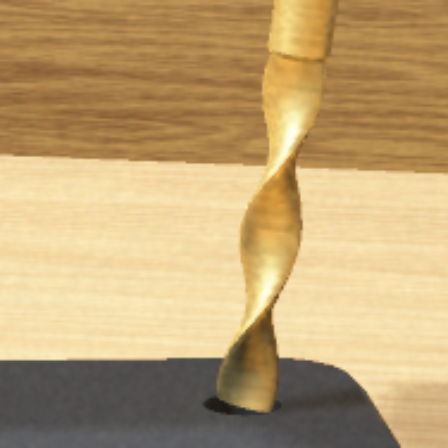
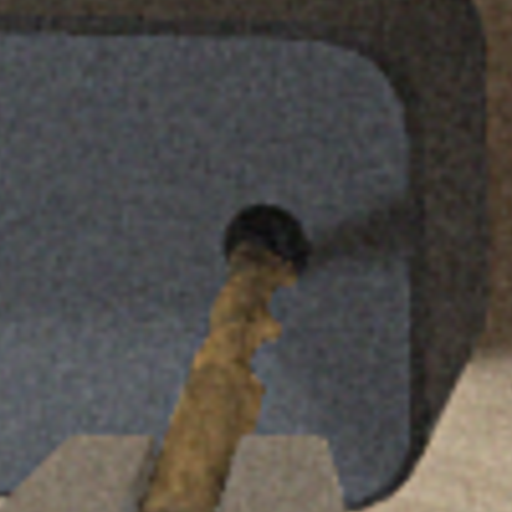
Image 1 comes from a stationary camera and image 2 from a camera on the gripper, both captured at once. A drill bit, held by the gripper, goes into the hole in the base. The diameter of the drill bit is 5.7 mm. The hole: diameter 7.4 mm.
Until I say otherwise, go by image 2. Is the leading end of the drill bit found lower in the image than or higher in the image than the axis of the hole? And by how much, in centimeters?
0.15 cm lower
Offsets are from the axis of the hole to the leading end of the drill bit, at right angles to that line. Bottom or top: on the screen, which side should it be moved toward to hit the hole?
top
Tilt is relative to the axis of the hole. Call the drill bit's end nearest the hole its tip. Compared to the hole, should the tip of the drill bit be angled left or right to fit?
Right.
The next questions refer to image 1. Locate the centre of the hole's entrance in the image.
(242, 404)
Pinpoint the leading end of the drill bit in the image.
(244, 403)
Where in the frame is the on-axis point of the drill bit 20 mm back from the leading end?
(276, 195)
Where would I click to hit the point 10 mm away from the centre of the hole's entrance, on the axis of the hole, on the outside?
(244, 301)
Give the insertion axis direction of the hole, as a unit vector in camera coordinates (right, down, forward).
[-0.02, 0.98, 0.22]
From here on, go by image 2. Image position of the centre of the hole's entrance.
(265, 246)
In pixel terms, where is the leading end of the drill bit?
(265, 265)
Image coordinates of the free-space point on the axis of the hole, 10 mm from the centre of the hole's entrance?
(238, 279)
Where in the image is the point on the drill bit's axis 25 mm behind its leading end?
(234, 360)
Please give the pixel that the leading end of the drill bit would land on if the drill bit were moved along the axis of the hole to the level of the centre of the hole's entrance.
(266, 263)
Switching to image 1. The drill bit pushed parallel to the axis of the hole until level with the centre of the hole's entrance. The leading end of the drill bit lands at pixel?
(244, 408)
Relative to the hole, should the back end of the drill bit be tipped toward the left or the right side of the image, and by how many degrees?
Toward the left side, 7 degrees
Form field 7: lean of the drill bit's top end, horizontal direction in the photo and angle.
Right, 7°
